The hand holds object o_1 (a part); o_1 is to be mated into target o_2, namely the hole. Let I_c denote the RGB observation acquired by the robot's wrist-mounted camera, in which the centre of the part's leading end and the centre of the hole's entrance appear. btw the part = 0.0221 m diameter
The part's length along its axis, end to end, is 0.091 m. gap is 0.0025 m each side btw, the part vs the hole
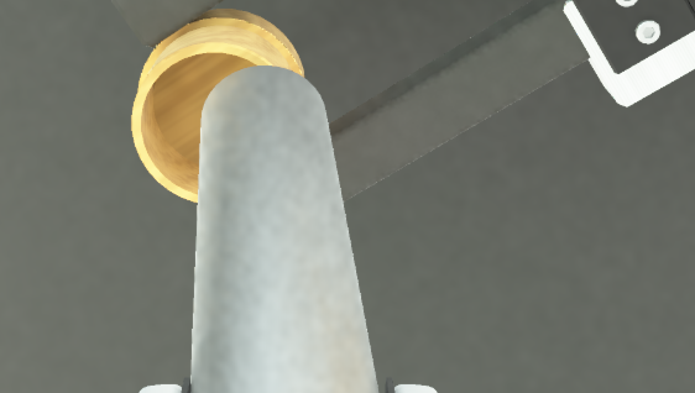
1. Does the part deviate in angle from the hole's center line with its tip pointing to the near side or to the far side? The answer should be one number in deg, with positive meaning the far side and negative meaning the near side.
-13
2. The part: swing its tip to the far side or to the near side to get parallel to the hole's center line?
far side
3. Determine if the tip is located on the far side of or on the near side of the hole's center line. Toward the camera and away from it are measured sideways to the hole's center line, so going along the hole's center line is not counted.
near side
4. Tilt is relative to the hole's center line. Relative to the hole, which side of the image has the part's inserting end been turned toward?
Left
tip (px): [264, 122]
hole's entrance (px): [215, 126]
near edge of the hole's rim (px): [228, 53]
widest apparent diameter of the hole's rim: 150 px
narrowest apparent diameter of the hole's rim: 143 px
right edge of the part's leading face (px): [325, 130]
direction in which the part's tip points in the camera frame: [-0.06, -0.51, 0.86]
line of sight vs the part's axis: 28 deg
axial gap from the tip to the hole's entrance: 4.5 mm
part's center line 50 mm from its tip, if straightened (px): [255, 223]
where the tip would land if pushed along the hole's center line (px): [264, 115]
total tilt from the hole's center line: 14 deg
